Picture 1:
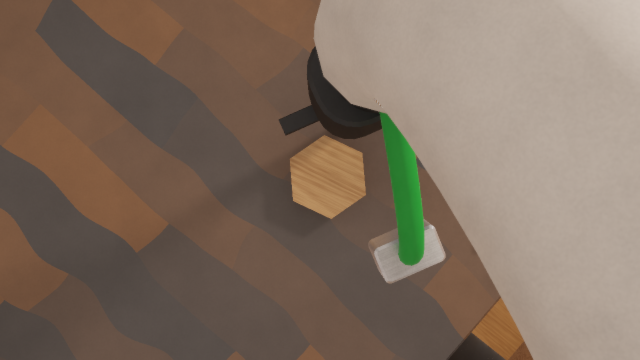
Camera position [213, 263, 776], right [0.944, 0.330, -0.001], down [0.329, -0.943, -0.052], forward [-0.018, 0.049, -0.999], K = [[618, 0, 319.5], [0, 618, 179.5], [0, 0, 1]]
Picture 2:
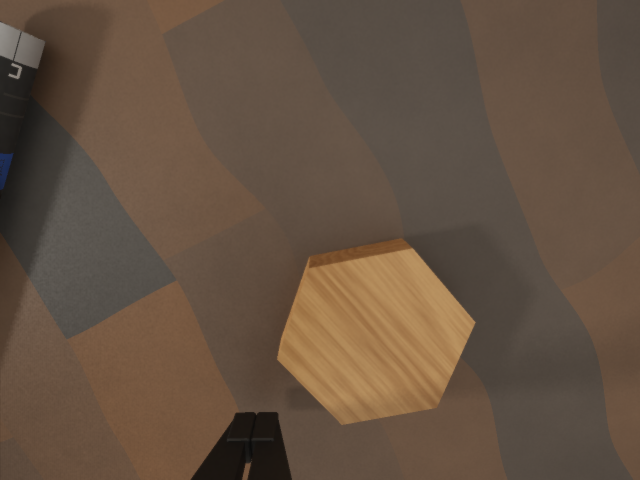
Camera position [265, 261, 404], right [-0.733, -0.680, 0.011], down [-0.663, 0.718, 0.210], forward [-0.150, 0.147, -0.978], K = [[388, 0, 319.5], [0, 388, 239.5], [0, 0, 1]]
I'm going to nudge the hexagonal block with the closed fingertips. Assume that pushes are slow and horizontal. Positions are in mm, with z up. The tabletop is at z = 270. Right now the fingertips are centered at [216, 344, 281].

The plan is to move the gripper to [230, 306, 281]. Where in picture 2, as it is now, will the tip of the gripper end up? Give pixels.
[299, 328]

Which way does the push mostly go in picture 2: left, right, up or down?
up

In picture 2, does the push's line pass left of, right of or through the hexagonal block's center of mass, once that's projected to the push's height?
Left of it

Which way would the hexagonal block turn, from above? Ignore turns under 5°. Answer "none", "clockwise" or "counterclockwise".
clockwise
